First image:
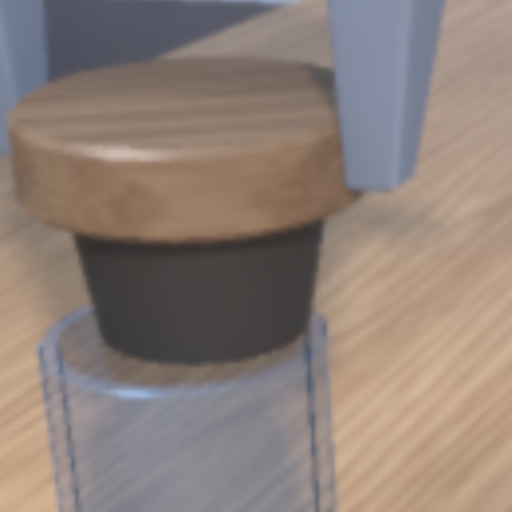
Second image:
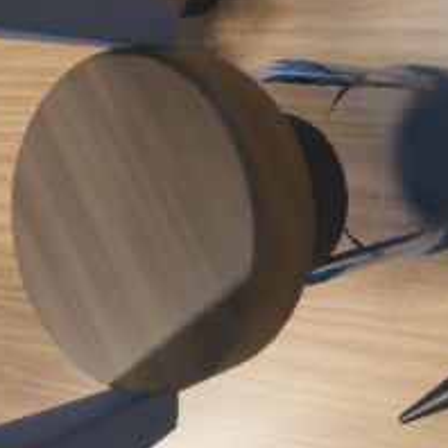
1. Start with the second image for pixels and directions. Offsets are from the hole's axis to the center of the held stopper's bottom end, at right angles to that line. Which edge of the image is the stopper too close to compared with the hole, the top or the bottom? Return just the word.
bottom
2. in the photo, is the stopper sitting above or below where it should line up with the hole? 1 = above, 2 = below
2
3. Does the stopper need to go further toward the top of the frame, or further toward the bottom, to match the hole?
Further toward the top
